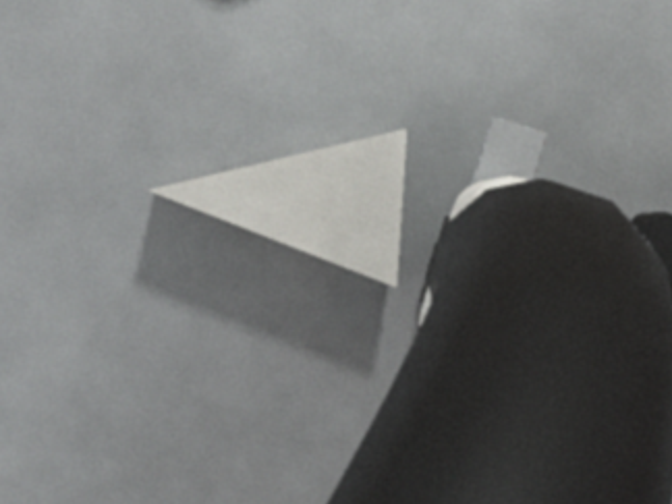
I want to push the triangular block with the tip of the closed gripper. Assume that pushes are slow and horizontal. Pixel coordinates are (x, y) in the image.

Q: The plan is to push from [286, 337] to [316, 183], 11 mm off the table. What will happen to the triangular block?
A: It slides along with almost no turn.
